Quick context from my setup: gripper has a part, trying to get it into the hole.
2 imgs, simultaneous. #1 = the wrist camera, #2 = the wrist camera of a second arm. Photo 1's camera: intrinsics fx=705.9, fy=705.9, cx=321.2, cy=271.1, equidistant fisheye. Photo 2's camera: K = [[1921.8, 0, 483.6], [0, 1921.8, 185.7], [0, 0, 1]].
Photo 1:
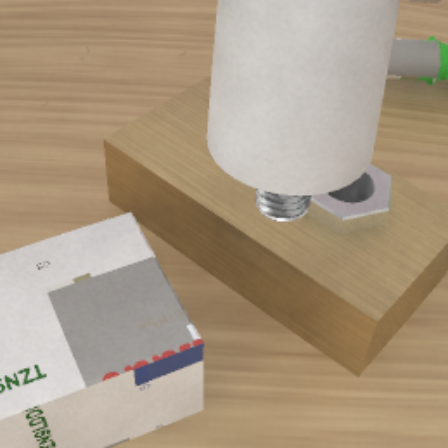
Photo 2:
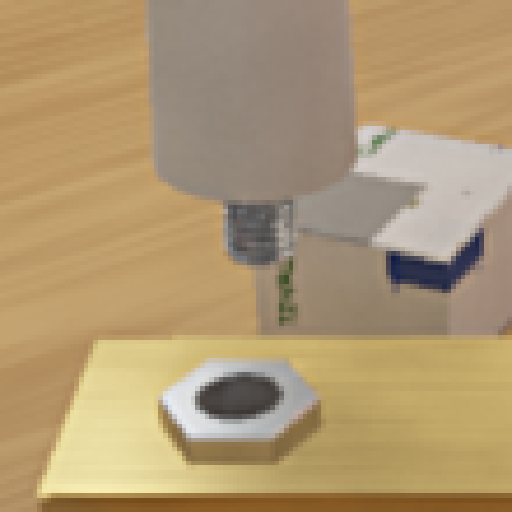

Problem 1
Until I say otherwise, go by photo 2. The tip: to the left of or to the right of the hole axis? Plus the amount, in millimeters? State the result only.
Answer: 4.5 mm right

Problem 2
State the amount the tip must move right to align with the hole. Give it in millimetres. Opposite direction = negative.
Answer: -4.5

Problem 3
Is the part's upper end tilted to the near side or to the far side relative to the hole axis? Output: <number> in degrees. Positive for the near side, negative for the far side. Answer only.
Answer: 1

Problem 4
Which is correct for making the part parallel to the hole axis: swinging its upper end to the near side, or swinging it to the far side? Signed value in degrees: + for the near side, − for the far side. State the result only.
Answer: -1

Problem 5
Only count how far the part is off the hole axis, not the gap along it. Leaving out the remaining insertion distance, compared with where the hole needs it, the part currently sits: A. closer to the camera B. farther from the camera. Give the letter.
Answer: B

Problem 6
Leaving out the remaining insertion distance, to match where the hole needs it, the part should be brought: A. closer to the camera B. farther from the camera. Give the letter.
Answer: A

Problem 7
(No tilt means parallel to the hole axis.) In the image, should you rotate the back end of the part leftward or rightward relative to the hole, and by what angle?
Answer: Leftward, 2°

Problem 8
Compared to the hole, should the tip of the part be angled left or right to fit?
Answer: Right.

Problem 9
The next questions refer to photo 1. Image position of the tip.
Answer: [282, 204]

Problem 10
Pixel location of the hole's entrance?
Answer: [347, 183]

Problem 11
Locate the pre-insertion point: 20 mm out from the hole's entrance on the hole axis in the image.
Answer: [365, 106]

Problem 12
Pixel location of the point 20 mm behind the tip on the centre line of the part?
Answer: [293, 114]

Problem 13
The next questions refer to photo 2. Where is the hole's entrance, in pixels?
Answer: [238, 396]

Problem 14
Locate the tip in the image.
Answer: [260, 251]

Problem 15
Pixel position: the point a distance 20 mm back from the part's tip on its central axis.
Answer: [254, 120]

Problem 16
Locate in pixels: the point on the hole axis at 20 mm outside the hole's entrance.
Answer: [226, 261]

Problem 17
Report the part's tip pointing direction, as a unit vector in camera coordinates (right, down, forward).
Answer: [-0.01, 0.89, 0.45]

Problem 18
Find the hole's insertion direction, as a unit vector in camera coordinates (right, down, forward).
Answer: [0.02, 0.90, 0.44]

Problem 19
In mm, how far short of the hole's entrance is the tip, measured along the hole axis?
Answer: 9.2 mm

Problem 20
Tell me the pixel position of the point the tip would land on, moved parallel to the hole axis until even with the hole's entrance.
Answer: [265, 309]

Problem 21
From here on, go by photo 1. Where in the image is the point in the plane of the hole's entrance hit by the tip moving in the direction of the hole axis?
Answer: [277, 239]
